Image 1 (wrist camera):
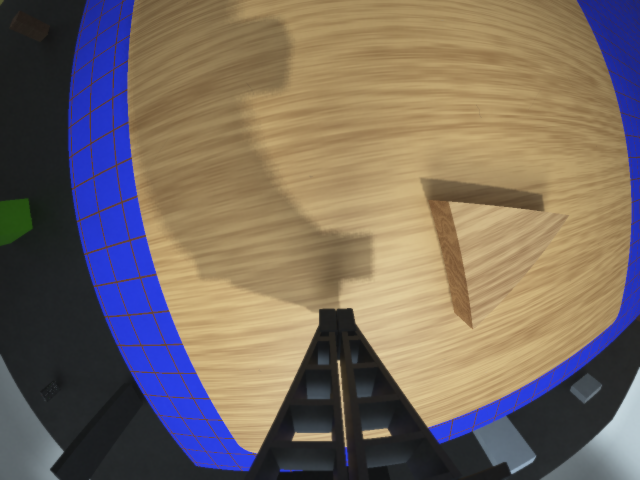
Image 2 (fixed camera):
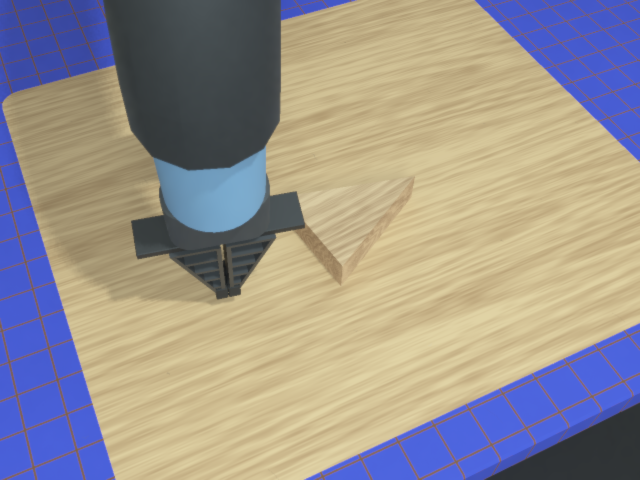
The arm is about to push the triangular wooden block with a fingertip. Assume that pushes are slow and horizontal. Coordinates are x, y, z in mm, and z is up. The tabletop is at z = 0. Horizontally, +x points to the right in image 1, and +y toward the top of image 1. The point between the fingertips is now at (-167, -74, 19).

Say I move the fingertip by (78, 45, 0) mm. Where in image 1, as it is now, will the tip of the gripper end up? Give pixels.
(481, 236)

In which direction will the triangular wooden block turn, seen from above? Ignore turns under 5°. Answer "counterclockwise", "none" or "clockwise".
clockwise

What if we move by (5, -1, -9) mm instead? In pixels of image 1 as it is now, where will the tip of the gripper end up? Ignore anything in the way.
(344, 317)

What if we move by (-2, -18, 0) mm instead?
(331, 352)

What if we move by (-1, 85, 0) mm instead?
(336, 147)
